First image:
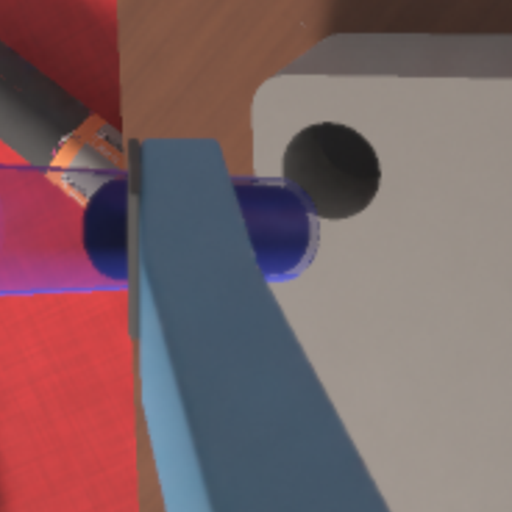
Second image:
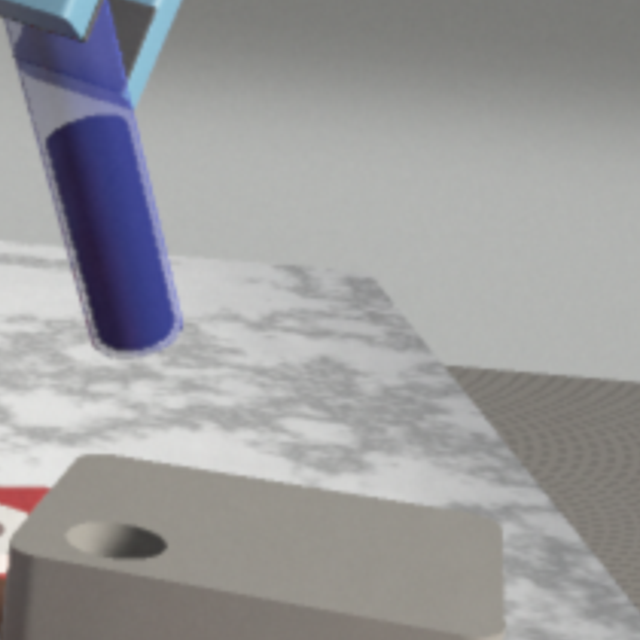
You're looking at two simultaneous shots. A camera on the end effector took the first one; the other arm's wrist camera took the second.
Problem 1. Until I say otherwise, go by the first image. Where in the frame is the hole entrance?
(330, 171)

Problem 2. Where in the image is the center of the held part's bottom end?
(279, 229)

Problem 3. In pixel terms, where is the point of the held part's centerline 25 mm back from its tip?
(177, 229)

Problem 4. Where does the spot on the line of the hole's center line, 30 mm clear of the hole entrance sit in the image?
(290, 217)

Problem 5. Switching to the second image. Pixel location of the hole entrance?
(116, 540)

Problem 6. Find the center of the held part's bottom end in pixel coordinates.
(138, 336)

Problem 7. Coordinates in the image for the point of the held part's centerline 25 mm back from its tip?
(104, 203)

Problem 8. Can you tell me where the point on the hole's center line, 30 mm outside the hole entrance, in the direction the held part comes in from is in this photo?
(133, 371)

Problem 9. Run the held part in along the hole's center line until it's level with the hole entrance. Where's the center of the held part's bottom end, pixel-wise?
(117, 540)

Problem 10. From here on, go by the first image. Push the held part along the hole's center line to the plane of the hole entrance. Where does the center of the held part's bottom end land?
(329, 172)

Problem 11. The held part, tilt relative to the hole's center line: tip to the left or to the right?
right

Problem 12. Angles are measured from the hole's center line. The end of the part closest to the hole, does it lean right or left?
It leans right.

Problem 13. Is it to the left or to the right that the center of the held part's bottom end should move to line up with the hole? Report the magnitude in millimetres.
0 mm

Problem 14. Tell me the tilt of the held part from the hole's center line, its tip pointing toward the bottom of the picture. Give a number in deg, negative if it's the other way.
13

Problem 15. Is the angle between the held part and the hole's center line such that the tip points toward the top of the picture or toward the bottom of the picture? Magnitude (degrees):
down, 13 deg

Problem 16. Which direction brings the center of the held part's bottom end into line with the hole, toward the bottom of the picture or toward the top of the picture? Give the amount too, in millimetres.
0 mm

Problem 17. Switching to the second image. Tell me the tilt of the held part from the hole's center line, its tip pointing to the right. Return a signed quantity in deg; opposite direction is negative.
17

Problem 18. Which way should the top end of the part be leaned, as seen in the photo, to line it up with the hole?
Right
